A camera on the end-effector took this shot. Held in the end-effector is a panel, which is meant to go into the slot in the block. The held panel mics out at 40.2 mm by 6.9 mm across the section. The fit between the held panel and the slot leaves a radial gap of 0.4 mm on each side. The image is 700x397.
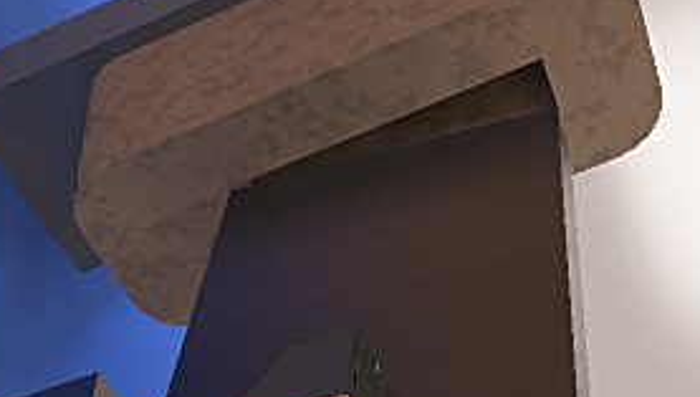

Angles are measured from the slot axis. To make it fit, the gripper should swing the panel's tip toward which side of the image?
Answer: Left
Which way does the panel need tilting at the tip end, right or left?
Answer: Left
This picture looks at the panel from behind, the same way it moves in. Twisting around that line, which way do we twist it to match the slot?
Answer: Counterclockwise.
